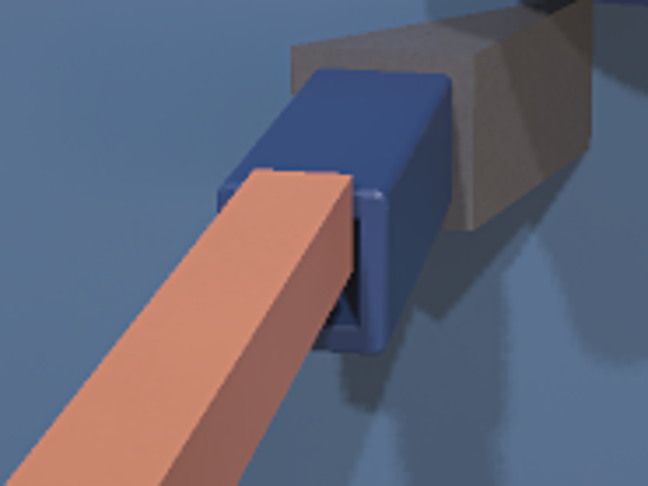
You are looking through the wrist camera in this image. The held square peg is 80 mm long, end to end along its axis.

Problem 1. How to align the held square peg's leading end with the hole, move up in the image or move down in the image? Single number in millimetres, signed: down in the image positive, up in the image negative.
5.0
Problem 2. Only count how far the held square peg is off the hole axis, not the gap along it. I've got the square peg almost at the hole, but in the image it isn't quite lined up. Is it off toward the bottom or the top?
top
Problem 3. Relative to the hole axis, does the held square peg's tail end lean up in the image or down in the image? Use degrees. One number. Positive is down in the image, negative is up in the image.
0
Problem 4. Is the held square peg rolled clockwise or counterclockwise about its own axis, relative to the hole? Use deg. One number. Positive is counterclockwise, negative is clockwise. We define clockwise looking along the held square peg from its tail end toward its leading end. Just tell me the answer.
0
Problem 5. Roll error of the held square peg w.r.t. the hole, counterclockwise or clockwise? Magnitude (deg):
0°
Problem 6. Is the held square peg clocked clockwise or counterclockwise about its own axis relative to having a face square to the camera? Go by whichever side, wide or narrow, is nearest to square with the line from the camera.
Counterclockwise
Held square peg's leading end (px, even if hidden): [305, 217]
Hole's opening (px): [301, 271]
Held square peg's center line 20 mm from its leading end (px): [230, 331]
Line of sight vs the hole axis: 30°
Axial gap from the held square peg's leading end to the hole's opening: 0.1 mm
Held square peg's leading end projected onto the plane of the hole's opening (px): [305, 216]
